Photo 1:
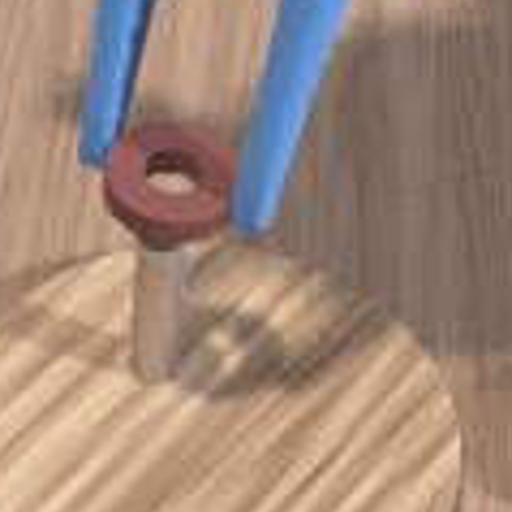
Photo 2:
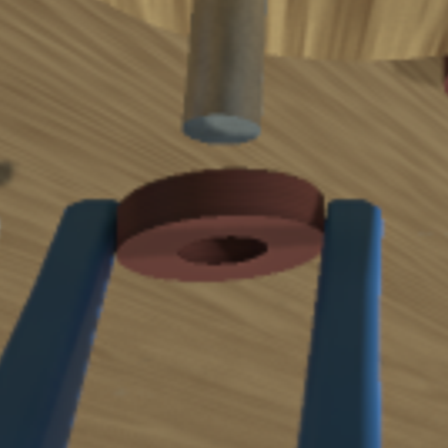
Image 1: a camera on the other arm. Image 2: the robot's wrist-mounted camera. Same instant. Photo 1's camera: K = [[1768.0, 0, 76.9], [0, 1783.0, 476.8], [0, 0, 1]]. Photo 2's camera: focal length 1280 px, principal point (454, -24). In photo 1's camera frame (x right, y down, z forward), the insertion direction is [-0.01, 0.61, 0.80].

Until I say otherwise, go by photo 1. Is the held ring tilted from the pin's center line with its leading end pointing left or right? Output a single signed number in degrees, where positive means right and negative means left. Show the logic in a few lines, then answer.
Leading end at (169, 194)
10 mm back along its center line: (178, 144)
If it were straight, that would be at (173, 142)
The difference has a component of 5.3 px right
At about 7.04 px/mm, that's 5.3 / 7.04 = 0.8 mm
Its tail end leans asin(0.8 / 10) = 5° that way, so its leading end points left
Answer: -5
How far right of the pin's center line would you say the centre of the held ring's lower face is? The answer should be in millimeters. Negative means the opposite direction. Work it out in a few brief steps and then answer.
Leading end at (169, 194), pin at (162, 233)
Gap along the axis ≈ 8.1 mm
Pushed straight on, it lands at (167, 234)
Its miss has a component of 4.3 px right
Scale that way ≈ 6.65 px/mm
Offset = 4.3 / 6.65 = 0.6 mm
Answer: +0.6
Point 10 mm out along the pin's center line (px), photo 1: (166, 184)
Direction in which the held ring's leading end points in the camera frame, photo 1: [-0.08, 0.57, 0.82]
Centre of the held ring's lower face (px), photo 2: (221, 204)
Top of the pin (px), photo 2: (221, 130)
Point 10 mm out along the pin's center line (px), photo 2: (215, 223)
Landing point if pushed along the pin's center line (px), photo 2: (226, 129)
